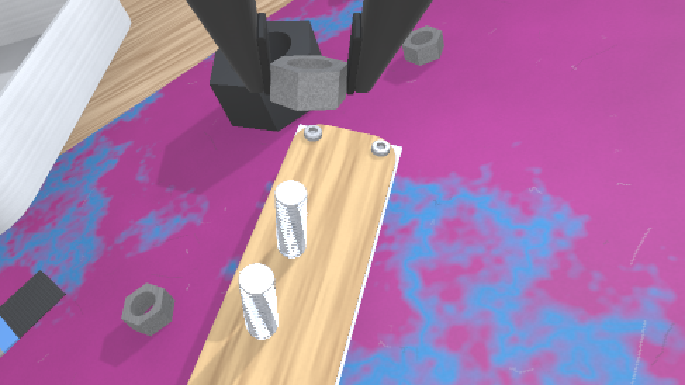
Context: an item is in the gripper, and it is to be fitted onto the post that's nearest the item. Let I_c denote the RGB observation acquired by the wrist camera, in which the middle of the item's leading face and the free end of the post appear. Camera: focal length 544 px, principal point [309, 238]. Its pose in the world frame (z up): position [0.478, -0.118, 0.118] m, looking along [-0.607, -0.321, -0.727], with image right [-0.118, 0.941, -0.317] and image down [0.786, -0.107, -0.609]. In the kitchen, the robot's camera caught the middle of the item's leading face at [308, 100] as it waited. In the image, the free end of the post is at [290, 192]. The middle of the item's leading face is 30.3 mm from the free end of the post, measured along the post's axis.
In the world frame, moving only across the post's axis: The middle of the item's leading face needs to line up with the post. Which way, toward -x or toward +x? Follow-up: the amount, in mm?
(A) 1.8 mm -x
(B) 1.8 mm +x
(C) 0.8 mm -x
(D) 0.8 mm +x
A
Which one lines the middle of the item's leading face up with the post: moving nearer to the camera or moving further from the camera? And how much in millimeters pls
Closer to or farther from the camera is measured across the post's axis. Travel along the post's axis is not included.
further, 2.3 mm
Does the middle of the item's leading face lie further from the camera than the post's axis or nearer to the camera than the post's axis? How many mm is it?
nearer, 2.3 mm
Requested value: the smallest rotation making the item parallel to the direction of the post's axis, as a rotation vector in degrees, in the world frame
[-2, 24, -9]
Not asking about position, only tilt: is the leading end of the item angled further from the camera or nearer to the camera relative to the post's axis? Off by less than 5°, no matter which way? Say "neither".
nearer
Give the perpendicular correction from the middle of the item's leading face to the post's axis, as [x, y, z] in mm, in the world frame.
[-1.8, -3.6, 1.4]
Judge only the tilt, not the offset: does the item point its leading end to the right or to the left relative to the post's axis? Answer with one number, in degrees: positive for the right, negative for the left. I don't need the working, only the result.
-2
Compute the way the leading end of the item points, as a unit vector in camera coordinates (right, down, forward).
[-0.04, 0.86, 0.51]
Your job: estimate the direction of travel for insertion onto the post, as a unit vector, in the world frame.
[-0.06, -0.34, -0.94]
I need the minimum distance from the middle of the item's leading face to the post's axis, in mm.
4.3 mm
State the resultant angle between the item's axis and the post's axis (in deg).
26°
